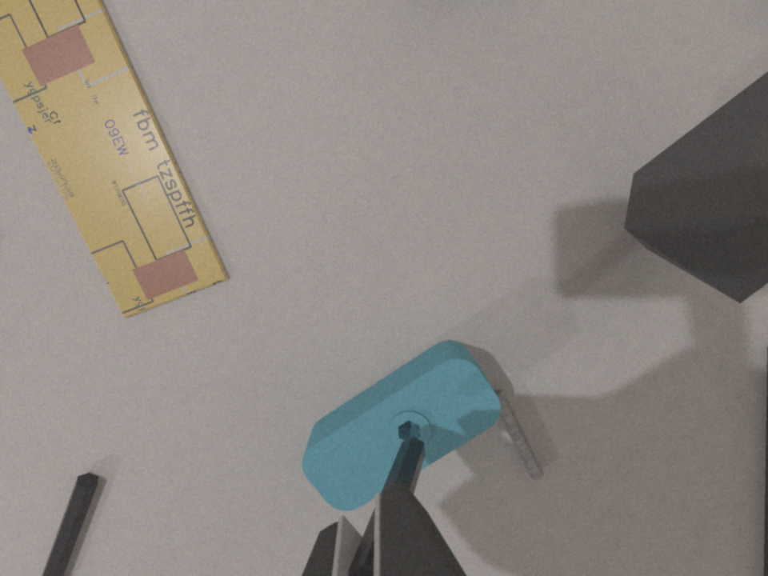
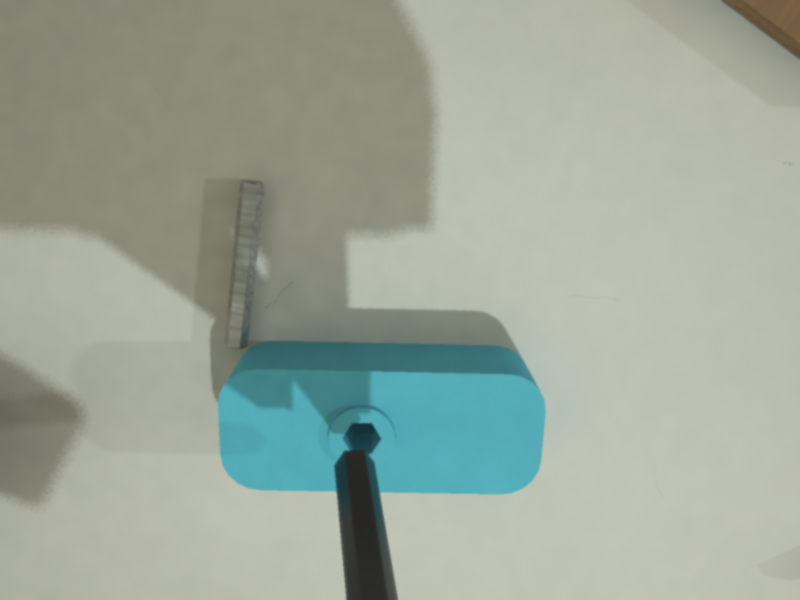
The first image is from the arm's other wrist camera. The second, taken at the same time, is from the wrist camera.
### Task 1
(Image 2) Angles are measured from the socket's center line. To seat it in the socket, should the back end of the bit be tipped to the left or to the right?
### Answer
left
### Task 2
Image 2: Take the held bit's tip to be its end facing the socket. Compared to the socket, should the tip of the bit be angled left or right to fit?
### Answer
Right.
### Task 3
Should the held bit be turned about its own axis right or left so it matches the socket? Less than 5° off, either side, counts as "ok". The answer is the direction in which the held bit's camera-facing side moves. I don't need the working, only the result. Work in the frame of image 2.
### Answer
ok
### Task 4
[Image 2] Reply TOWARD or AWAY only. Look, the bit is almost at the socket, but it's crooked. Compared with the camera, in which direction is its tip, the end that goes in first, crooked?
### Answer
TOWARD
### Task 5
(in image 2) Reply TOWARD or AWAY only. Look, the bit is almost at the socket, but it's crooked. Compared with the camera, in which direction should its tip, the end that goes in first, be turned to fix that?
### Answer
AWAY
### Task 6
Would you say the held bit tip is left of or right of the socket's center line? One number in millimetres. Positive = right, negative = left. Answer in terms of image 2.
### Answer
-1
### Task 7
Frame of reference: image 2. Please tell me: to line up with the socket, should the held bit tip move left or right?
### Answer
right
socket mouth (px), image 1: (409, 431)
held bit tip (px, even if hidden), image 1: (413, 447)
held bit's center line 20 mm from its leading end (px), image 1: (399, 487)
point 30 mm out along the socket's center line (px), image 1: (415, 499)
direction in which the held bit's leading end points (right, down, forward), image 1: [0.23, -0.12, 0.97]
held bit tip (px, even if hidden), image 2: (354, 462)
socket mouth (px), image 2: (361, 438)
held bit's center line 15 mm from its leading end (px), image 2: (362, 524)
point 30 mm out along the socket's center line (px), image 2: (353, 530)
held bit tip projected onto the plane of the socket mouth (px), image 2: (356, 438)
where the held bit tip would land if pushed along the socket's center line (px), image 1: (411, 430)
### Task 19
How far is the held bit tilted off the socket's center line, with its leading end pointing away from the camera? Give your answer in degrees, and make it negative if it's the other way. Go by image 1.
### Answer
6
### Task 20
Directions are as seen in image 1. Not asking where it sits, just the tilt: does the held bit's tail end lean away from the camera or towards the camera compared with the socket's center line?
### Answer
towards
